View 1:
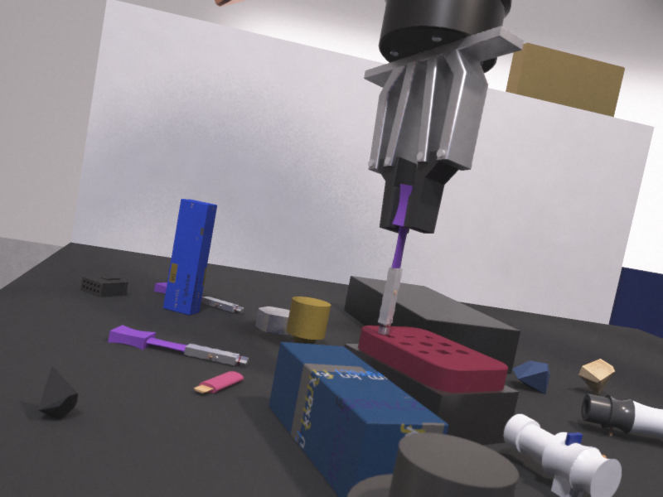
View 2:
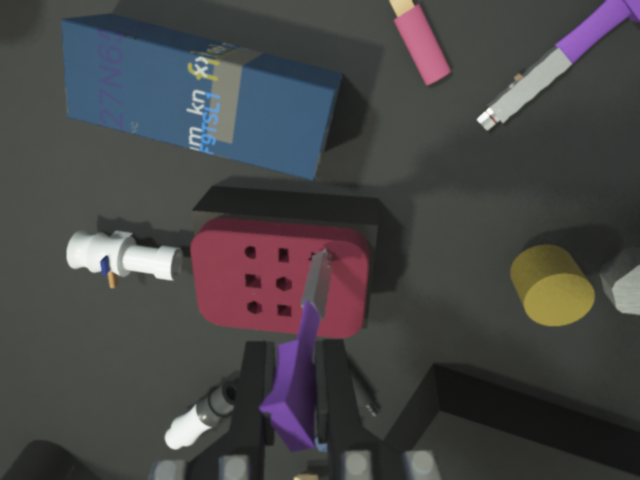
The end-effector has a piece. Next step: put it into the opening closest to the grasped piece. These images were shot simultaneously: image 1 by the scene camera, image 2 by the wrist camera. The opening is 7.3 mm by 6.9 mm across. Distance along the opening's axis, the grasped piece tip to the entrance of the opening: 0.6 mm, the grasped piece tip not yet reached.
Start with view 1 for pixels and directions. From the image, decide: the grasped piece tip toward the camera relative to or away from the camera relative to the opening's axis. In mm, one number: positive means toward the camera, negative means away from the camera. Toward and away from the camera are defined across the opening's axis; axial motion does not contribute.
-1
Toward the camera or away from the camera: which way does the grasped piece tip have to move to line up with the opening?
Toward
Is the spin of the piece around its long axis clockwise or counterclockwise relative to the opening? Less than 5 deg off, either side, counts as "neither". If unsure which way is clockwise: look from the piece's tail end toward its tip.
Counterclockwise
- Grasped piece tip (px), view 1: [382, 333]
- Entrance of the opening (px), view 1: [390, 336]
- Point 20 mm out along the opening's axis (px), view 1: [396, 302]
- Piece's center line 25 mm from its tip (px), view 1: [391, 290]
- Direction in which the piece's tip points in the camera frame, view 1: [-0.19, 0.98, 0.10]
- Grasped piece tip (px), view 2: [324, 254]
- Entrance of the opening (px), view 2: [315, 258]
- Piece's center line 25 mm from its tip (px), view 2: [316, 289]
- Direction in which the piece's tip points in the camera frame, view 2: [0.12, -0.48, 0.87]
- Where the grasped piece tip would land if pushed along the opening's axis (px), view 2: [324, 253]
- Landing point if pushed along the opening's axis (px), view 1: [382, 334]
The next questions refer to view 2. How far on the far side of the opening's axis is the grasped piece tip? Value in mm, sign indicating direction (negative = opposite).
-3
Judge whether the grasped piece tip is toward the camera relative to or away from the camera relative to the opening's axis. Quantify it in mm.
3 mm toward
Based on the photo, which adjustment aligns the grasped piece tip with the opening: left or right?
Left
